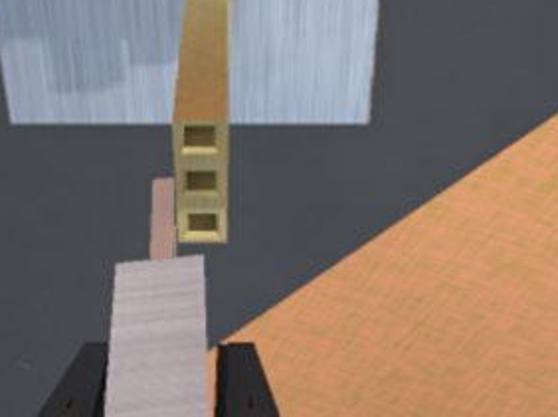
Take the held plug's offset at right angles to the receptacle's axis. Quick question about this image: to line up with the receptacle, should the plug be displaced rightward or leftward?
It should be displaced rightward.
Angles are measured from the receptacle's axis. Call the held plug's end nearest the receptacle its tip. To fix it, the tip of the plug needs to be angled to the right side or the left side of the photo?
It needs to be angled to the right side.
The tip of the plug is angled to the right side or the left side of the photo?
It is angled to the left side.
